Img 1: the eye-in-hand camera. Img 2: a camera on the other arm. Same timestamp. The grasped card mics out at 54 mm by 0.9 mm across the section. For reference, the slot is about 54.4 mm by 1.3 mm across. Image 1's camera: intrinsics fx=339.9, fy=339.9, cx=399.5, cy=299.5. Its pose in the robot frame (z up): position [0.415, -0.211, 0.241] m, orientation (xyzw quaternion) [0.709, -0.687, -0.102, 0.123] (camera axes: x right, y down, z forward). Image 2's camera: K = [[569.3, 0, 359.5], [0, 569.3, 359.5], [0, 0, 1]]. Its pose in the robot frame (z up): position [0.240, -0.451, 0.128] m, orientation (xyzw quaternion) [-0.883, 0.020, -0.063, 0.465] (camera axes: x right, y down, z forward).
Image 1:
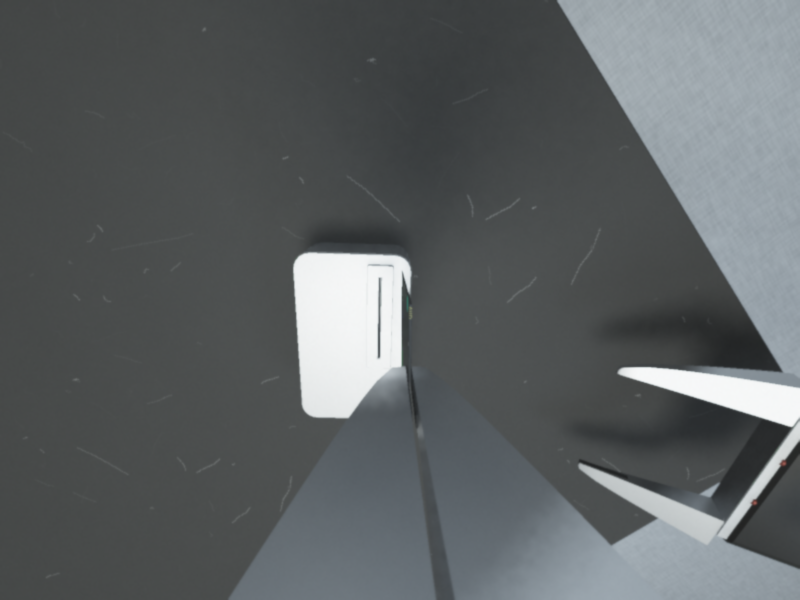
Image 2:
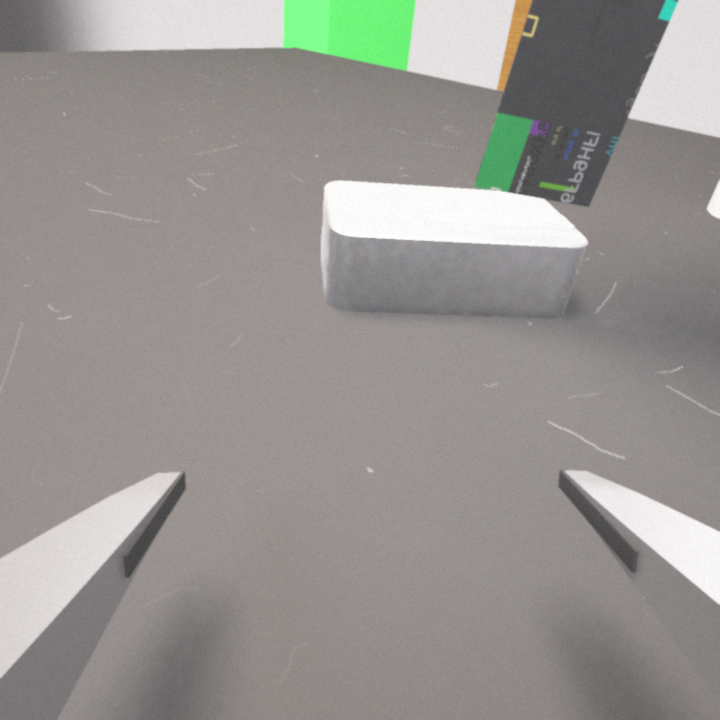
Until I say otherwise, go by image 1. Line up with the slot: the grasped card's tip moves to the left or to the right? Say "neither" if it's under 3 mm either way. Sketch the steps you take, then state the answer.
Leading end at x=401, y=316, slot at x=379, y=319
Gap along the axis ≈ 14.3 mm
Pushed straight in, it lands at x=401, y=308
Its miss has a component of 21.6 px to the right
Scale that way ≈ 1.6 px/mm
Offset = 21.6 / 1.6 = 13.5 mm
=> Left

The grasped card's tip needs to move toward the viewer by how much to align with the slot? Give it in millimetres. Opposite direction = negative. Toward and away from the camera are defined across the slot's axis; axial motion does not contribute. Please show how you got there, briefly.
Image 1: leading end at x=401, y=316, slot at x=379, y=319
Image 2: leading end at x=532, y=197, slot at x=497, y=216
Let g be the gap along the axis, d the offset away from image 1's camera, and s the offset to the right in image 1
s ≈ 13.6 mm
In image 1 it looks -2.9 mm out along the axis: 0.37 g + 0.93 d - 0.08 s = -2.9
In image 2 it looks 10.5 mm out along the axis: 0.95 g - 0.12 d - 0.29 s = 10.5
Solving: g = 14.2 mm, d = -7.6 mm
=> -7.6

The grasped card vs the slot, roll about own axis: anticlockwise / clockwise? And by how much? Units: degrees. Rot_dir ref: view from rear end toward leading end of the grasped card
Anticlockwise, 2°

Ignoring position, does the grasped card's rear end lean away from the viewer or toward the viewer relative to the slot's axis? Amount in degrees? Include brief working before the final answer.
Leading end at x=401, y=316
50 mm back along its center line: x=405, y=345
If it were straight, that would be at x=405, y=357
The difference has a component of 11.2 px toward the viewer
At about 2.04 px/mm, that's 11.2 / 2.04 = 5.5 mm
Its rear end leans asin(5.5 / 50) = 6° that way, so its leading end points away from the viewer
=> Toward, 6°

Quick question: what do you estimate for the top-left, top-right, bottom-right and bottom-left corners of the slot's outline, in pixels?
x=379, y=279, x=381, y=279, x=379, y=357, x=377, y=357

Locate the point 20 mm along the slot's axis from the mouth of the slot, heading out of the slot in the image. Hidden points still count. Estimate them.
x=378, y=332

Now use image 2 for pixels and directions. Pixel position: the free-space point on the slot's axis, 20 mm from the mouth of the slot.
x=508, y=173

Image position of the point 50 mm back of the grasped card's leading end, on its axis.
x=580, y=69

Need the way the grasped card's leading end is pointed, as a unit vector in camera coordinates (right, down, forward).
[-0.20, 0.82, 0.54]

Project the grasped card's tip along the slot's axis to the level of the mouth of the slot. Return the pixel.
x=524, y=228

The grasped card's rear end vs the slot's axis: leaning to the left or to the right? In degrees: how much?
Right, 6°

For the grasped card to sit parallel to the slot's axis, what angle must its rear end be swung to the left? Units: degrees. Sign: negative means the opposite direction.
6

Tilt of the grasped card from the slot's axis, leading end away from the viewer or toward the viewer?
Toward

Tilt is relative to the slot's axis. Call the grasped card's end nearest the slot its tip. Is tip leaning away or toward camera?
toward

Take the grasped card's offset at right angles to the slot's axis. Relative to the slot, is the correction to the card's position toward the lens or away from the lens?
Away from the lens

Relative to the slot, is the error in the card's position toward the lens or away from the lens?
Toward the lens
